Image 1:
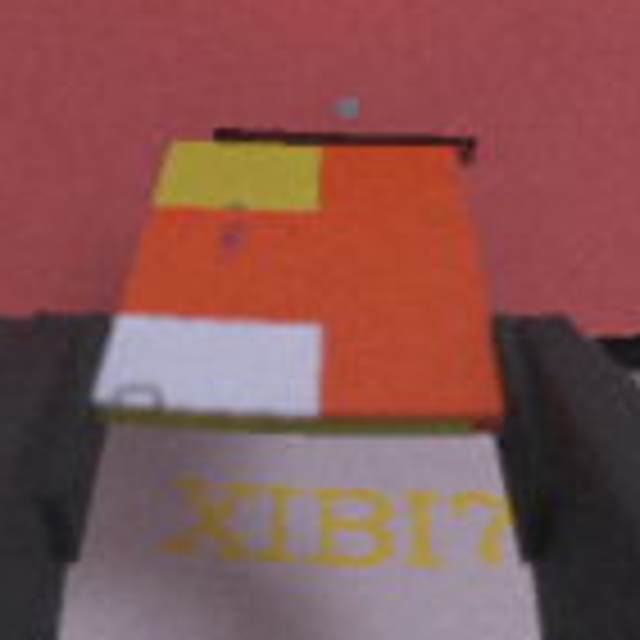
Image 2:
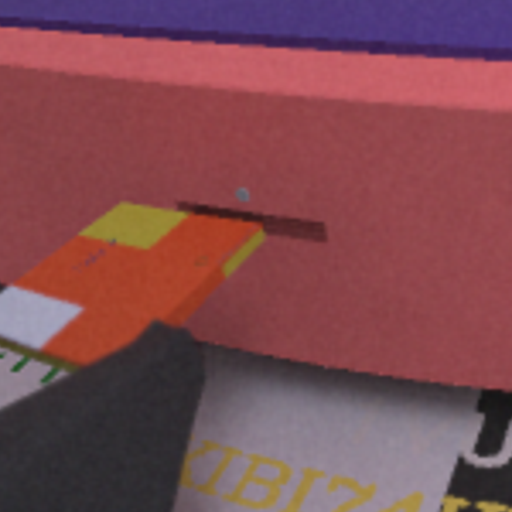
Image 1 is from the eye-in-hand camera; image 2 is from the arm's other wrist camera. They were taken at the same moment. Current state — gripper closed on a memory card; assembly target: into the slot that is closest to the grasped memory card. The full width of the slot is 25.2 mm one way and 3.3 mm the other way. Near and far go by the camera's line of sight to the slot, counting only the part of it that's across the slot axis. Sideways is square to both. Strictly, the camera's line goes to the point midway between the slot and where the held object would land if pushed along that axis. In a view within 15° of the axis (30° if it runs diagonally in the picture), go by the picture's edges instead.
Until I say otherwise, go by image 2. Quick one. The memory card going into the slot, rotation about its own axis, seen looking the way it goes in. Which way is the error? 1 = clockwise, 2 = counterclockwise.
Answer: 2
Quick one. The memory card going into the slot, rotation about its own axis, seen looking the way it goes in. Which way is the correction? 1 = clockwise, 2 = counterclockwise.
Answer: 1
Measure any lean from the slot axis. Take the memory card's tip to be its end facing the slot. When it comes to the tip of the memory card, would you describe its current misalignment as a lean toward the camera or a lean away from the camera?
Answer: Toward
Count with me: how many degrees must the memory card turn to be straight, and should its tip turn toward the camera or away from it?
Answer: 2 degrees, away from the camera.
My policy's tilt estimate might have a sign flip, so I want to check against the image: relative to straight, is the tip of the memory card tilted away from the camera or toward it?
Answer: The tip is tilted toward the camera.
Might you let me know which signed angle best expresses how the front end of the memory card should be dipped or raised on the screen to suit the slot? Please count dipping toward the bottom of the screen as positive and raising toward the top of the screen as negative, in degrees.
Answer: -2°
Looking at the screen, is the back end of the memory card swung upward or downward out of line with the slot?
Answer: upward
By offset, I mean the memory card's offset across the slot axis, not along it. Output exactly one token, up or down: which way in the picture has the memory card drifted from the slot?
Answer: up
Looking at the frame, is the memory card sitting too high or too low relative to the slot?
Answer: Too high
